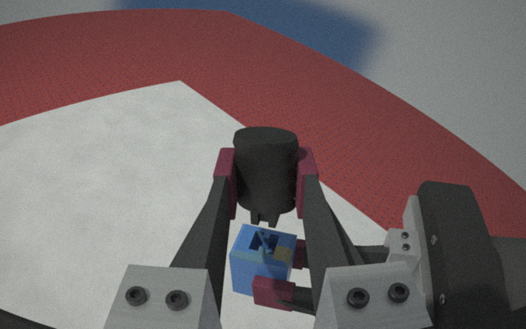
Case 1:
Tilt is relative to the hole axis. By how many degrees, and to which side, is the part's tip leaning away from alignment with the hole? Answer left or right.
2.4 degrees, right
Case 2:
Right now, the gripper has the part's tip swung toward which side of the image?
Right
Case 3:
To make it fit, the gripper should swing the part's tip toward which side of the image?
Left
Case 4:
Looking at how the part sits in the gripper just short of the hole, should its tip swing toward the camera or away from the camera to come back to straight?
Its tip should swing 5.5° away from the camera.
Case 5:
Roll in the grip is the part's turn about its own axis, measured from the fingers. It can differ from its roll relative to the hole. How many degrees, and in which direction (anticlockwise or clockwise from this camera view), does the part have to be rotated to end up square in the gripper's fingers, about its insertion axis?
15.5°, anticlockwise
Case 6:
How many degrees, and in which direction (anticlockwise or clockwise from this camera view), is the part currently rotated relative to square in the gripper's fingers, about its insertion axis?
15.5°, clockwise
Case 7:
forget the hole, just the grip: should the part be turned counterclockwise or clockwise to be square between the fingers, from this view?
counterclockwise
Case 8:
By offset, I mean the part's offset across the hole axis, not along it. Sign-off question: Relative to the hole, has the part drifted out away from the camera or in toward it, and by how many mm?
In toward the camera, 2.2 mm
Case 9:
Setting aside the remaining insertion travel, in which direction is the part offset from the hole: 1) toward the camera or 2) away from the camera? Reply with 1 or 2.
1
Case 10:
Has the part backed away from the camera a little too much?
No
